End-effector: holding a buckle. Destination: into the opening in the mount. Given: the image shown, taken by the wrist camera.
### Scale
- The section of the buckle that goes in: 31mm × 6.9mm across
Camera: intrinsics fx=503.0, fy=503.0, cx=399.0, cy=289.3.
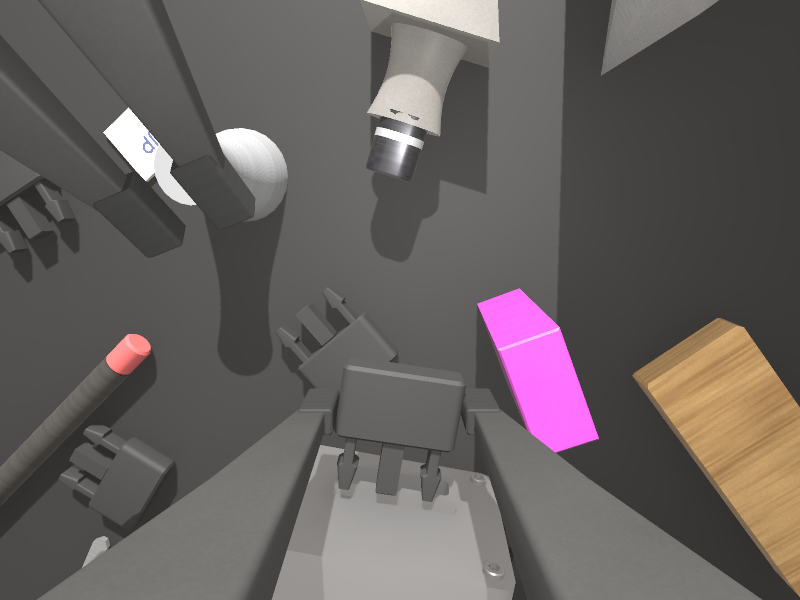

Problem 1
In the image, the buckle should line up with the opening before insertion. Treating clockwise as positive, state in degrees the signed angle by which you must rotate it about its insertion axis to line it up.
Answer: +3.7°
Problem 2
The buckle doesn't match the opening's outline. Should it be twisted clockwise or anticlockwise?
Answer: clockwise
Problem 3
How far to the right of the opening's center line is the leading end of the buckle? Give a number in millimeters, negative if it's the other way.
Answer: -2.9
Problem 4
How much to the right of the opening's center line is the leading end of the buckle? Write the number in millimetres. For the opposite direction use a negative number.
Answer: -2.9
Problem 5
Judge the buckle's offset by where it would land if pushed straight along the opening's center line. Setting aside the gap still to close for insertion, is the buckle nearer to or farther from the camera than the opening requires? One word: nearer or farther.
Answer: nearer
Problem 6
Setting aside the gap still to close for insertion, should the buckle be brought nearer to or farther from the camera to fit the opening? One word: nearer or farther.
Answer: farther
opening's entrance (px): (397, 479)
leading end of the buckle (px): (385, 488)
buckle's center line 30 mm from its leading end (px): (401, 395)
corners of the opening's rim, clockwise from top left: (348, 463), (448, 481), (449, 496), (343, 477)
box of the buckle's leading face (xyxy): [338, 475, 432, 502]
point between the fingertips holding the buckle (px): (399, 399)
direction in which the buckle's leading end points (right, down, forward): [-0.15, 0.97, 0.17]
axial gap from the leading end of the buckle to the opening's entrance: 0.1 mm
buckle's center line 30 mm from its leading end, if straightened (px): (401, 395)
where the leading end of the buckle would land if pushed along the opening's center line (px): (385, 489)
